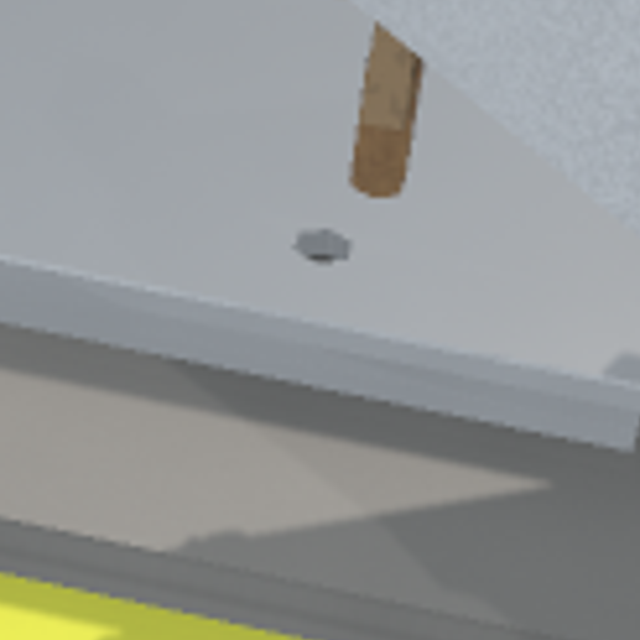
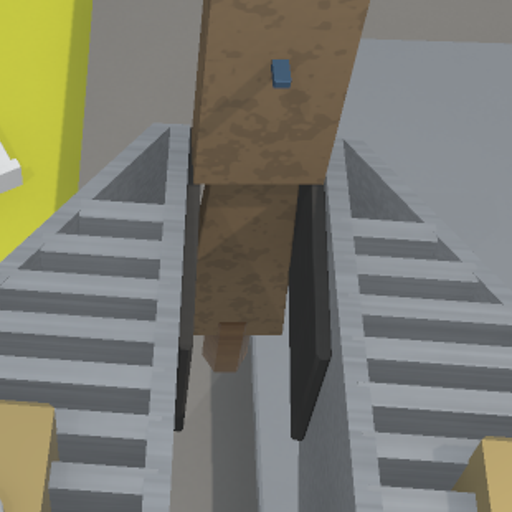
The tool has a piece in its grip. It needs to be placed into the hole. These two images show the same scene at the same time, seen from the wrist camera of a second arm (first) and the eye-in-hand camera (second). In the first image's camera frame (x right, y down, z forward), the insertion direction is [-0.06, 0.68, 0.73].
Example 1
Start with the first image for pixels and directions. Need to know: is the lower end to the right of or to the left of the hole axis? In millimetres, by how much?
4.0 mm right

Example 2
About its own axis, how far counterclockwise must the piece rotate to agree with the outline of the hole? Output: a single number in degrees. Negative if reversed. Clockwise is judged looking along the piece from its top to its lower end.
-2

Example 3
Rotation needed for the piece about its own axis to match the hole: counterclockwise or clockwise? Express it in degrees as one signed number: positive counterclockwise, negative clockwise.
-2

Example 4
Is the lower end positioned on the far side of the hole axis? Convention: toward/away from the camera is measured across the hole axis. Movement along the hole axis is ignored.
No

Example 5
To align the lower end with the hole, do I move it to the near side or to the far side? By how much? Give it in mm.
18.4 mm to the far side

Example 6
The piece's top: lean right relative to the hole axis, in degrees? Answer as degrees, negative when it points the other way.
0

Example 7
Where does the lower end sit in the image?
(377, 184)

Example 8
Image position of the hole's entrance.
(323, 246)

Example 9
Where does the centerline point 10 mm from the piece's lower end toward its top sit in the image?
(393, 77)

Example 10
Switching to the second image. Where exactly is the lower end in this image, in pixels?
(223, 357)

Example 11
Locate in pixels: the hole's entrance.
(345, 383)

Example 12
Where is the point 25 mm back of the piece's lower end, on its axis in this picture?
(243, 239)

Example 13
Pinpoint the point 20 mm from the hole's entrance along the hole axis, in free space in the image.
(372, 309)

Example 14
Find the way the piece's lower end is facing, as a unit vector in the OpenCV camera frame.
[-0.03, 0.64, 0.77]

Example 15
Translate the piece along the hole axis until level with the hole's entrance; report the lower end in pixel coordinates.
(212, 423)

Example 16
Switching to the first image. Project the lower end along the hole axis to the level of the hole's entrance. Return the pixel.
(349, 365)
